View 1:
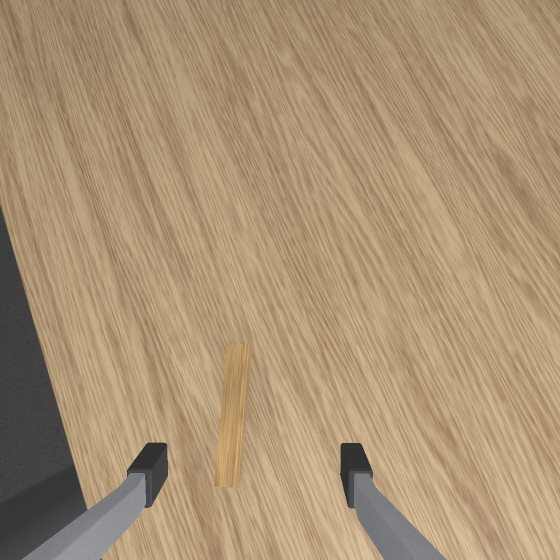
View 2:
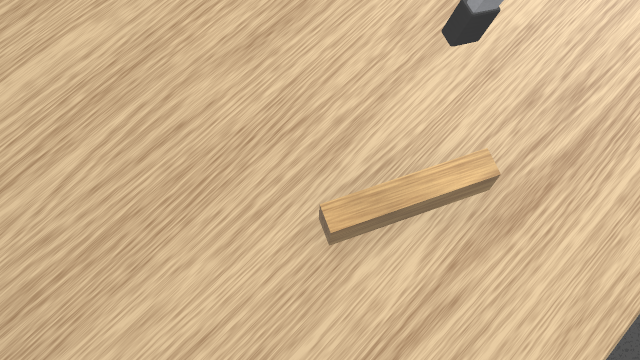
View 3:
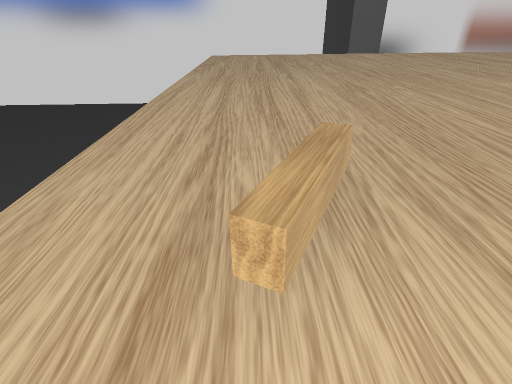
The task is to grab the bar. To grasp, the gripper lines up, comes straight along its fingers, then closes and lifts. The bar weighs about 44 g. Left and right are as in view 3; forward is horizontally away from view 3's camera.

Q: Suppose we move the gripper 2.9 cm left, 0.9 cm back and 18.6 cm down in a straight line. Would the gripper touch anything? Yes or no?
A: No
